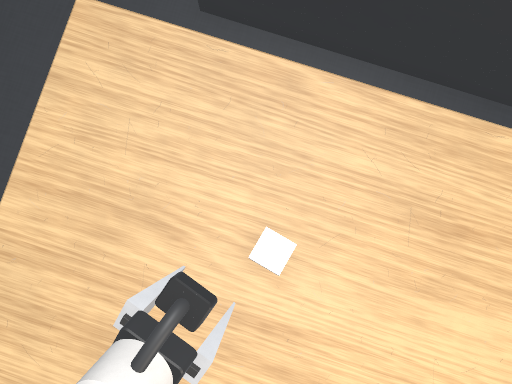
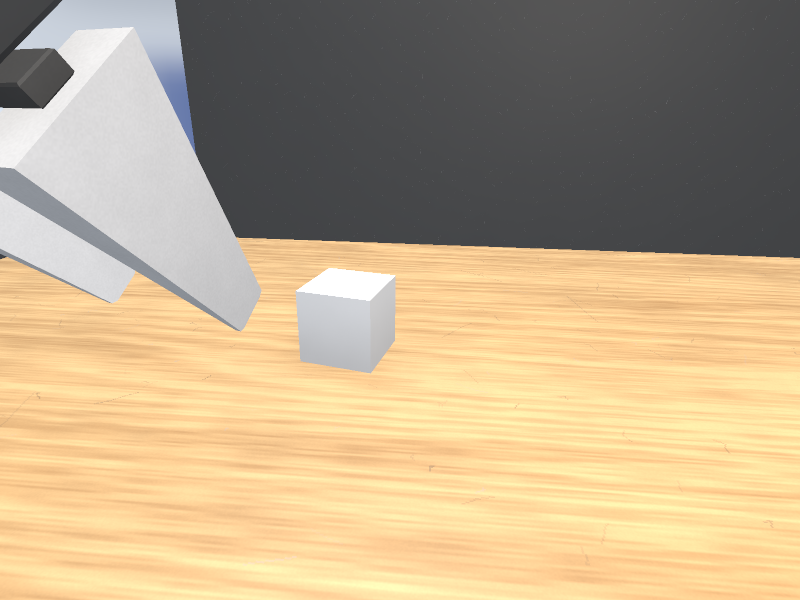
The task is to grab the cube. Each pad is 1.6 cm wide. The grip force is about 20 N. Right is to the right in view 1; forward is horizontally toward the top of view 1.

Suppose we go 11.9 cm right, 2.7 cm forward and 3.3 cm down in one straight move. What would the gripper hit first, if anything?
The cube
